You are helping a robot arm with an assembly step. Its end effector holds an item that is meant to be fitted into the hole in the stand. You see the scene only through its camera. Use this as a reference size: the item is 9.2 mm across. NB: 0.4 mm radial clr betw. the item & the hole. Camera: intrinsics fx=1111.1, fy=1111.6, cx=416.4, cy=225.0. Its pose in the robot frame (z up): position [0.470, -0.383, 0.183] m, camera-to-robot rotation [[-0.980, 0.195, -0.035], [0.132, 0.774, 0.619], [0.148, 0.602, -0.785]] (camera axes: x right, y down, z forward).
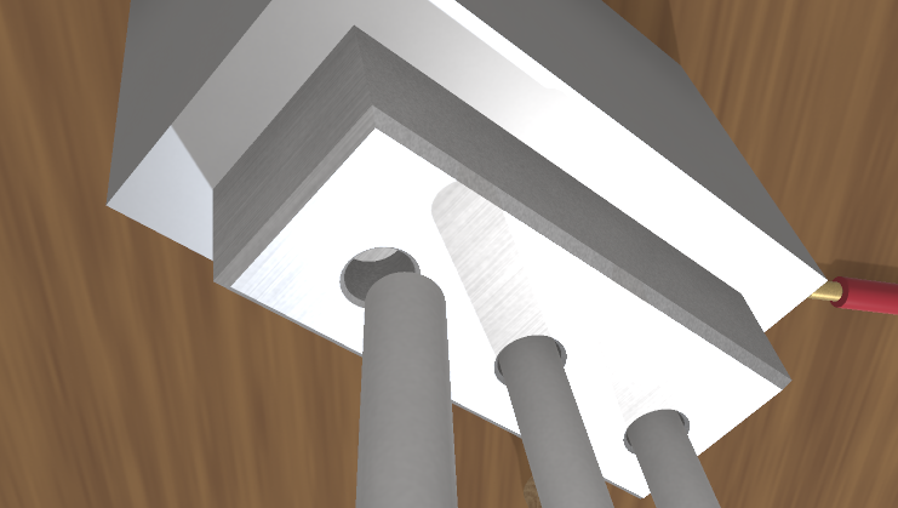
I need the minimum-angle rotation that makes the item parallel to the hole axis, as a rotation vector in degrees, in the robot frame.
[-6, -7, 0]
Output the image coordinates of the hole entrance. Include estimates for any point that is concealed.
(380, 278)
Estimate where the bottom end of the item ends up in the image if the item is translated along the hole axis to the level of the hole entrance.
(379, 177)
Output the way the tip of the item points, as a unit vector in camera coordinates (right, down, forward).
[-0.01, -0.54, 0.84]
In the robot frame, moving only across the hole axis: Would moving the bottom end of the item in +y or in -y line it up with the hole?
+y
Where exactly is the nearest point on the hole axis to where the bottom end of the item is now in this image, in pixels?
(404, 405)
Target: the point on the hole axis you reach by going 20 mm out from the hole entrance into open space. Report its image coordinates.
(399, 379)
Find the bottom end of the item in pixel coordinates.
(405, 299)
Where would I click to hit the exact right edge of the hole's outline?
(415, 271)
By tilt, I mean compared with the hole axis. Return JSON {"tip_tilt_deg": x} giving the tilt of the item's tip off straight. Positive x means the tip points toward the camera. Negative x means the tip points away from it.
{"tip_tilt_deg": -6}
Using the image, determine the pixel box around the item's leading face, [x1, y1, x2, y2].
[374, 274, 436, 324]
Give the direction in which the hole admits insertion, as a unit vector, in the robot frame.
[0.00, 0.00, -1.00]
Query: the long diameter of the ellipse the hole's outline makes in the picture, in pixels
72 px
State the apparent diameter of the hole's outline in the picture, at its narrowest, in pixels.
54 px
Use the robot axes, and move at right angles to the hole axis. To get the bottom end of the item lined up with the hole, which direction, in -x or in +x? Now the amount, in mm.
+x, 2.5 mm
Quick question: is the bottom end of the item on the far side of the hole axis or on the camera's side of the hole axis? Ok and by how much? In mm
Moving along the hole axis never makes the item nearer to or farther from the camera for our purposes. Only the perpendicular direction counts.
camera's side, 17.2 mm
